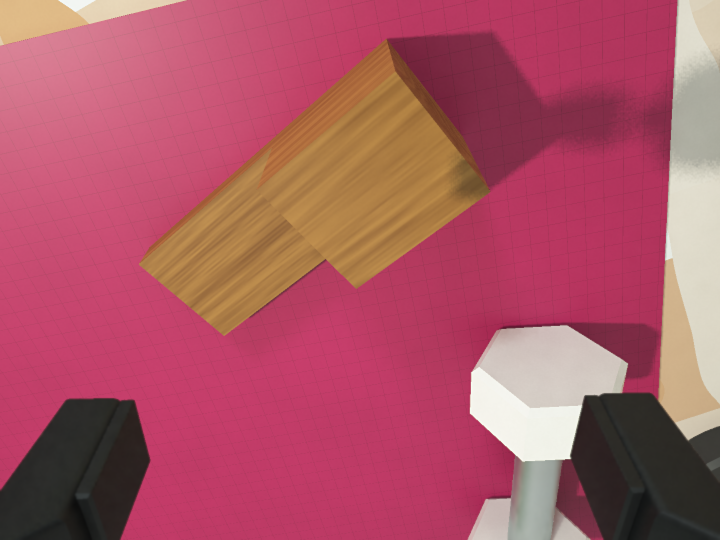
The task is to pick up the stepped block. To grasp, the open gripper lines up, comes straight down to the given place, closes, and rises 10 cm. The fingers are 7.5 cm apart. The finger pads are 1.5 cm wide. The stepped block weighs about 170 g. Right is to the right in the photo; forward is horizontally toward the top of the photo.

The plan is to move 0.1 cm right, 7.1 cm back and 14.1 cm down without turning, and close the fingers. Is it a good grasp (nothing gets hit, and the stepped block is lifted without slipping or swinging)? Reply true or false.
false

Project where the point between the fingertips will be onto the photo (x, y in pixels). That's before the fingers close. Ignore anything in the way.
[360, 310]

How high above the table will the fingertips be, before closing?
3.7 cm

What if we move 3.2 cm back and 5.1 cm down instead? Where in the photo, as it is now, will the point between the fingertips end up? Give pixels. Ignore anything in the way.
[358, 376]

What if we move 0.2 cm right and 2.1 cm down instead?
[367, 351]

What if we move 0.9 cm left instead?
[308, 427]

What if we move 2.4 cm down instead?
[359, 344]

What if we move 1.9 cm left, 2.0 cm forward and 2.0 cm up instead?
[212, 427]

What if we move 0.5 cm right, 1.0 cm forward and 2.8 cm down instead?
[382, 291]
